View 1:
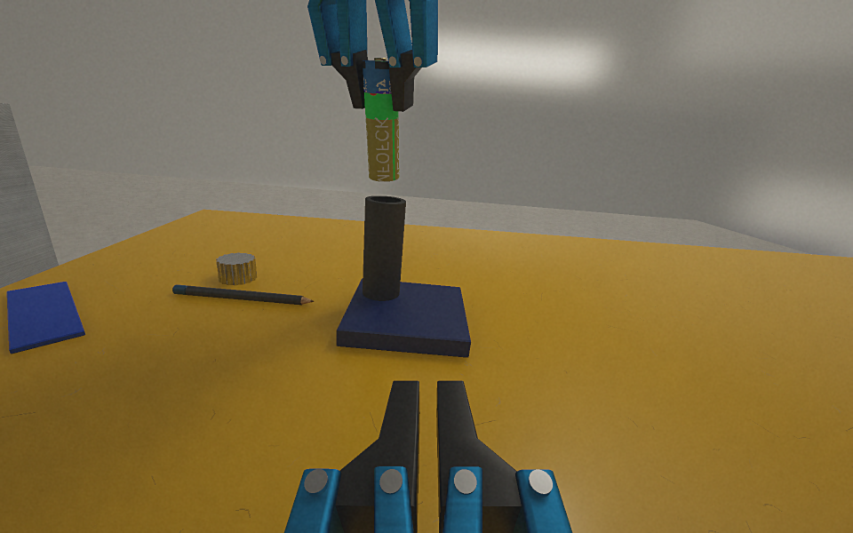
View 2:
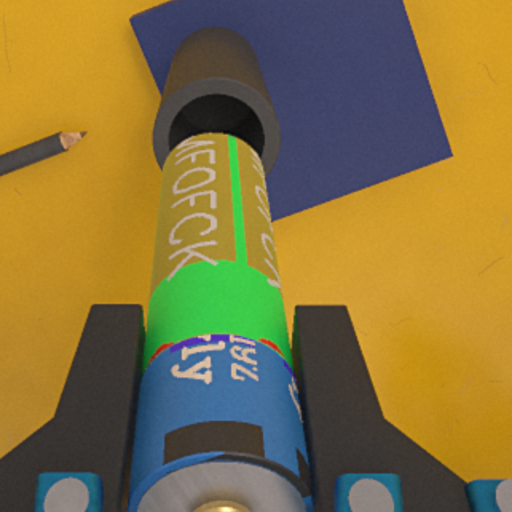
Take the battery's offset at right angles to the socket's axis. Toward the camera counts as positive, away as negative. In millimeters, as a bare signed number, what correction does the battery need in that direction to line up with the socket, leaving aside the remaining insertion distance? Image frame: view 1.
-2.0
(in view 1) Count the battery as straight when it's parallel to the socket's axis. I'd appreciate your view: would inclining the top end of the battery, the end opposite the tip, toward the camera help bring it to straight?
No
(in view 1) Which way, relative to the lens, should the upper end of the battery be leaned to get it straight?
Away from the lens
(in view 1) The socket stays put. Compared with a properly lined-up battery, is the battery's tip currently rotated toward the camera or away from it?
The tip is rotated 10° away from the camera.
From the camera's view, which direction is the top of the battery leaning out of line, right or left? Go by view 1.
Left
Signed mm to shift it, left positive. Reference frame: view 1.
-2.0 mm
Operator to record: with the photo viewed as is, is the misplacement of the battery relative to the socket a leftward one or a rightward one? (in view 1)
Leftward
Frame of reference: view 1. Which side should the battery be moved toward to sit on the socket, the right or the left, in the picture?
right
